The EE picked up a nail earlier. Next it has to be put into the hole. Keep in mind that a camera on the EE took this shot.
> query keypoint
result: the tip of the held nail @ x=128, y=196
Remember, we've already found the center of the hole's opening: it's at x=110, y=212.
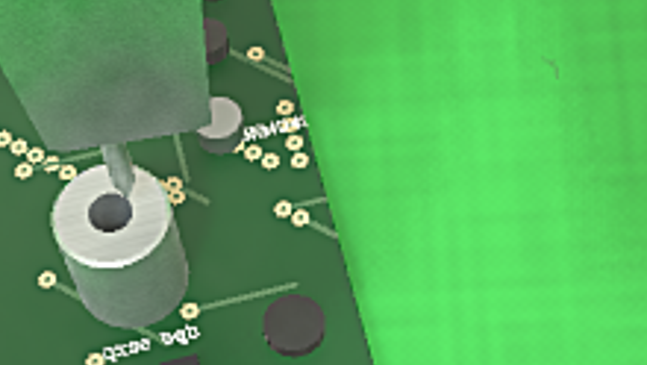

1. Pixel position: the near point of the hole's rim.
x=116, y=231
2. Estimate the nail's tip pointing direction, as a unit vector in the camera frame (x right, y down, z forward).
[0.00, 0.28, 0.96]
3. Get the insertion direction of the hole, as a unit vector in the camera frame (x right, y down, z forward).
[0.04, 0.33, 0.94]
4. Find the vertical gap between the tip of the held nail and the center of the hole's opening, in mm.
2.2
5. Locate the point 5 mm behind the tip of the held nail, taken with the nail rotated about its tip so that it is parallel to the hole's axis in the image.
x=118, y=168
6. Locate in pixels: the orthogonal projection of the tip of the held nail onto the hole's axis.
x=106, y=200
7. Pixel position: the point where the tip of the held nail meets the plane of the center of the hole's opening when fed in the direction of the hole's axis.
x=132, y=208
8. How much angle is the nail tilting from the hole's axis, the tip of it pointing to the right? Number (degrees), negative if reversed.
-1
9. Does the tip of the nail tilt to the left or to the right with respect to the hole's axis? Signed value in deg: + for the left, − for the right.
1
